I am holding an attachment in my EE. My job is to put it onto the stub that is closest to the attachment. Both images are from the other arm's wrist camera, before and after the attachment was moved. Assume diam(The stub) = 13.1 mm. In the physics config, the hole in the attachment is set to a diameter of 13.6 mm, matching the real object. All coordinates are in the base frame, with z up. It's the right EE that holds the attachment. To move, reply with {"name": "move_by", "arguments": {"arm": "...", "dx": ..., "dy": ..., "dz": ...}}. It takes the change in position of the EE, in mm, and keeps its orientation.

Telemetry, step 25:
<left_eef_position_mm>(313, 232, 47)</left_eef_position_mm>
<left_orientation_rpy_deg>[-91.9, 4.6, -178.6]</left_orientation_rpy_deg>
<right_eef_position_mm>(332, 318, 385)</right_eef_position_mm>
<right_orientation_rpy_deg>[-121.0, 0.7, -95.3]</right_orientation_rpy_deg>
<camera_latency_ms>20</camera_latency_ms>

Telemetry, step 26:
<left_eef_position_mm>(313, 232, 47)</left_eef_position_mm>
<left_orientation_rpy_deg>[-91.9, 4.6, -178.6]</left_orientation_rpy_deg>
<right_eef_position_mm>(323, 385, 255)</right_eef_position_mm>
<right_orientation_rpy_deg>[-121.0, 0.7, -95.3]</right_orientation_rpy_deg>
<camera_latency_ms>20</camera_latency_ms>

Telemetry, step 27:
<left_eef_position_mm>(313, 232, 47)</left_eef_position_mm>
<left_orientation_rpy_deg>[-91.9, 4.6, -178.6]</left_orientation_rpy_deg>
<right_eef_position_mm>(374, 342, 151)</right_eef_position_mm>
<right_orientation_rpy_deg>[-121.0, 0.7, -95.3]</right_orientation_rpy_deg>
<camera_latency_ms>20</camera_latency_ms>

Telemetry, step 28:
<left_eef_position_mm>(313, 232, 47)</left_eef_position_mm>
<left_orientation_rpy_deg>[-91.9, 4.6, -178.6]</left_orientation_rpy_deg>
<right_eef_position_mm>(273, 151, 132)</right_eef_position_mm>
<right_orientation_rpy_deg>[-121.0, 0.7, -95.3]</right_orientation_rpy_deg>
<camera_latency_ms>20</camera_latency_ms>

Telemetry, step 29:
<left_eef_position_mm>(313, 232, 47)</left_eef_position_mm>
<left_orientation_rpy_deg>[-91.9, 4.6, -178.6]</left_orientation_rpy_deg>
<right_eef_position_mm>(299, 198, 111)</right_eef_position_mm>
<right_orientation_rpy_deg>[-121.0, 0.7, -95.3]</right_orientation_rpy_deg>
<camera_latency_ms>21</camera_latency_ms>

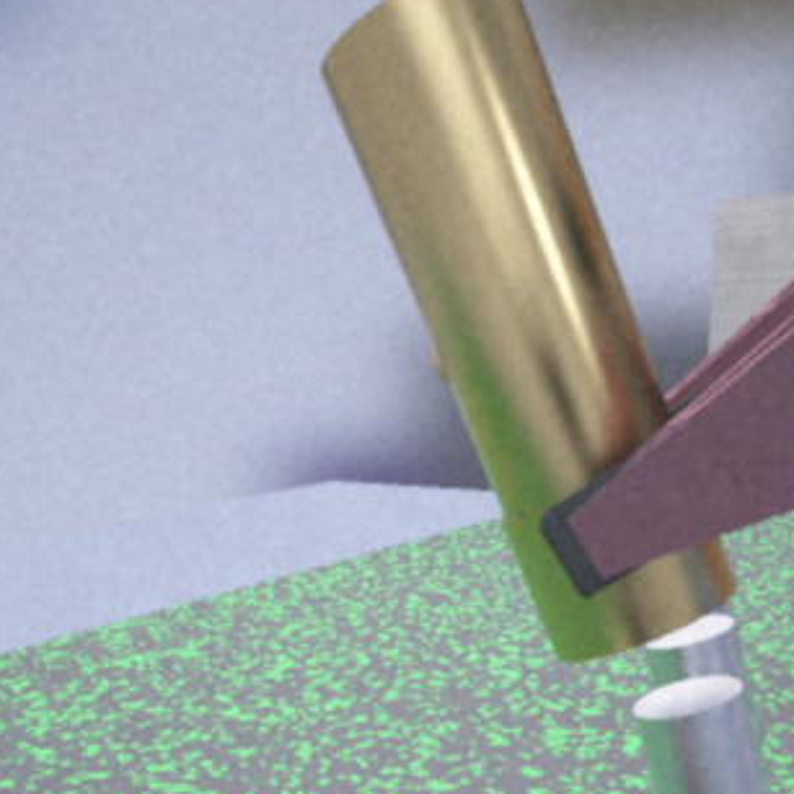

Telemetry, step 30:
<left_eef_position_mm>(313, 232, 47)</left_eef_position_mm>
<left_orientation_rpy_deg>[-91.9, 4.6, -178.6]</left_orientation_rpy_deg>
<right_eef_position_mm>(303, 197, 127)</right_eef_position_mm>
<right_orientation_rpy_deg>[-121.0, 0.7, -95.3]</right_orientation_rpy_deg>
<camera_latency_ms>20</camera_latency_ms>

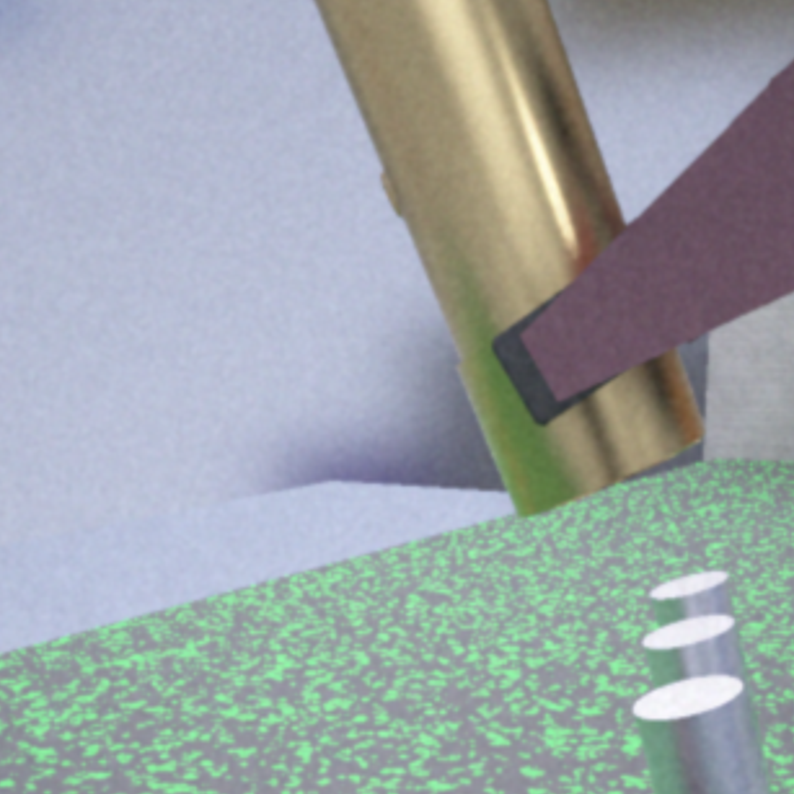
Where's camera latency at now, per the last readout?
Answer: 20 ms
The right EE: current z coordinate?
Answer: 127
